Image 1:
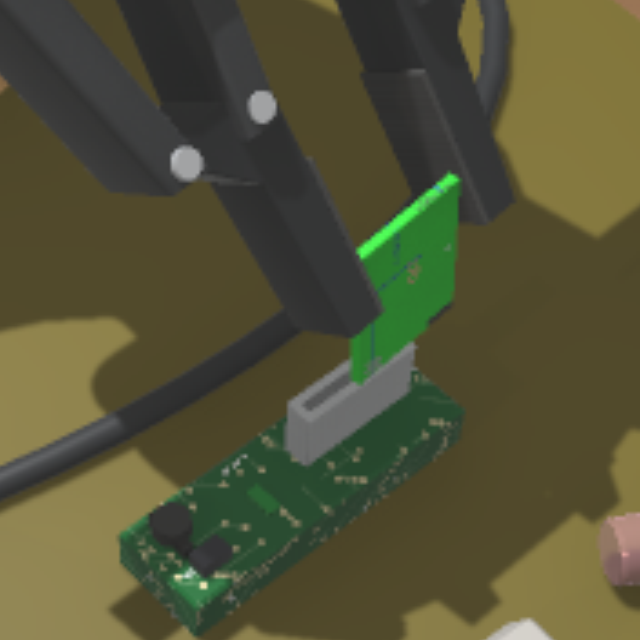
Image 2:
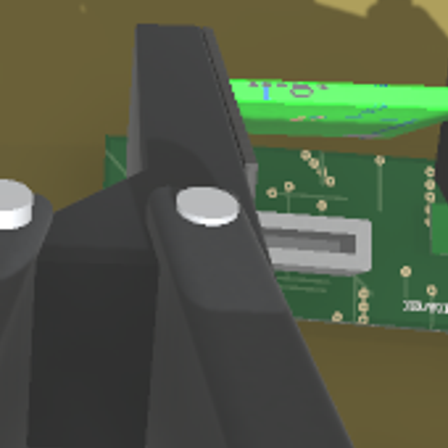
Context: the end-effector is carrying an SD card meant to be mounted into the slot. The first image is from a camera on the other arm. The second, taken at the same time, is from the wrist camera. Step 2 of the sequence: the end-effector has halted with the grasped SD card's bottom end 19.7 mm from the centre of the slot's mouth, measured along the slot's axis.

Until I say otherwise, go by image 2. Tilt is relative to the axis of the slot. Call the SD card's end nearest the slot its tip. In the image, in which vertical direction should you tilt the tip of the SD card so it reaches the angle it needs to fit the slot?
Down
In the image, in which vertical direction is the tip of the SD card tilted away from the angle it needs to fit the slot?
Up
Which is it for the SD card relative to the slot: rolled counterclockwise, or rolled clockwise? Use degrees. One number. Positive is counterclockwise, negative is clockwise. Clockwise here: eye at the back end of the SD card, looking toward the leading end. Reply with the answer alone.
3
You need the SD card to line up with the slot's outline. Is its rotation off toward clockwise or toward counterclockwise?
It's off toward counterclockwise.
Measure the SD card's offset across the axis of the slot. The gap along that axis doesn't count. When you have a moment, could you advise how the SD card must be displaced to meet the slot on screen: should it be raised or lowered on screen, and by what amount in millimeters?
Lowered, 11.0 mm
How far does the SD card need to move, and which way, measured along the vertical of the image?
11.0 mm toward the bottom
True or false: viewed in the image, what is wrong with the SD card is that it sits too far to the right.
True
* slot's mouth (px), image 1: (352,374)
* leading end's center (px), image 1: (402,343)
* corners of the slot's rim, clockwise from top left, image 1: (301,404), (394,338), (402,345), (310,411)
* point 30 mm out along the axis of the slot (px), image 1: (366,264)
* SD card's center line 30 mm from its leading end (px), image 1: (404,225)
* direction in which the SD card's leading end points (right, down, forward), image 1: [0.06, 0.49, 0.87]
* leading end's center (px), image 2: (282,125)
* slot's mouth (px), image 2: (257,236)
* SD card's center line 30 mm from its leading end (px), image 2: (346,96)
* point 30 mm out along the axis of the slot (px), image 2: (286,216)
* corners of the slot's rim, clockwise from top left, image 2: (160,218), (355,234), (355,254), (159,238)
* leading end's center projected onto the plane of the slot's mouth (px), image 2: (264,147)
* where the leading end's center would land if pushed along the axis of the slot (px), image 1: (391,411)
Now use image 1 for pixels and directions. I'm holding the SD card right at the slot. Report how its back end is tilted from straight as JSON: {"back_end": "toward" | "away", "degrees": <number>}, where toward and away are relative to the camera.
{"back_end": "toward", "degrees": 2}
